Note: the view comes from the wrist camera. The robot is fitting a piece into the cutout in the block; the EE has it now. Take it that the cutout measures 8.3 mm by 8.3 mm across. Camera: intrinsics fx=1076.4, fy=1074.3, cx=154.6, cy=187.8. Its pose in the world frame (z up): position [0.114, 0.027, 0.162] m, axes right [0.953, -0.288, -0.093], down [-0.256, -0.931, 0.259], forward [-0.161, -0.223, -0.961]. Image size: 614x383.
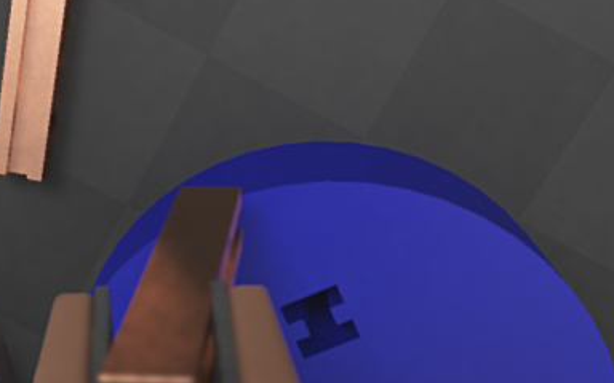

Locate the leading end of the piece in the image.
x=211, y=215

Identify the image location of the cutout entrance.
x=319, y=322

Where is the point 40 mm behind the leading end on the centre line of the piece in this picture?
x=166, y=359

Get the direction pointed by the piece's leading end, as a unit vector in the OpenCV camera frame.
[0.15, -0.30, 0.94]

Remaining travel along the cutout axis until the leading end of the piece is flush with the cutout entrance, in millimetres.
7.9 mm

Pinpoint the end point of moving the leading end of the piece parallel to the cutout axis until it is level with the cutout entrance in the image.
x=214, y=198

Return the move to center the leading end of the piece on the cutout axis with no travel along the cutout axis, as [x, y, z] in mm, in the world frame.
[9.0, -20.5, 0.0]

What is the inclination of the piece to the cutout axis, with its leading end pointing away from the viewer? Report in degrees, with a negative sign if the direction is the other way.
-2.5

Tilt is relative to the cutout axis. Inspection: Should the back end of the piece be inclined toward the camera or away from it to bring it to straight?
The back end should be inclined 2.5° toward the camera.

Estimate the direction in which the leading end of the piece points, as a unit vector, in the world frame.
[0.07, 0.03, -1.00]

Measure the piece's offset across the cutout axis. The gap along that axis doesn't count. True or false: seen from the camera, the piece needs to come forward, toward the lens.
False

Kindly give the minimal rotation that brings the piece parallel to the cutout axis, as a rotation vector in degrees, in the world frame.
[-2, 4, 0]

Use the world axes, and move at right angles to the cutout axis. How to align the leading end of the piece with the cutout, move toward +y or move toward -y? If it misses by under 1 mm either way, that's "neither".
-y

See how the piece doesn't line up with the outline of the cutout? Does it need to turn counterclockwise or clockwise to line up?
counterclockwise

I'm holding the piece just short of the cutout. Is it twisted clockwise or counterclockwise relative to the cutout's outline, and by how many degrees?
Clockwise, 23.2 degrees.

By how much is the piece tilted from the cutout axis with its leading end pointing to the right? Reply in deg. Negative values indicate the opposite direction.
3.5

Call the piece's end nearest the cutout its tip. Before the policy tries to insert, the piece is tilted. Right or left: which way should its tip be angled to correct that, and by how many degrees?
Left, 3.5 degrees

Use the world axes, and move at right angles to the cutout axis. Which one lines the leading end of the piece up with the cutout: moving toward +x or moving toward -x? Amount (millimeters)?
+x, 9.0 mm
